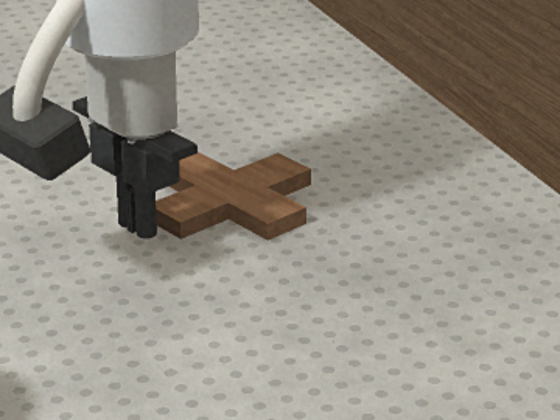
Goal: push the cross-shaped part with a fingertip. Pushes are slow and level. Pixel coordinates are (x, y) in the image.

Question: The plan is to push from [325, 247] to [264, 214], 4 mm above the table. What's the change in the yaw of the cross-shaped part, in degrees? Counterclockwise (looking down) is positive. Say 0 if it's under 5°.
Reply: 0
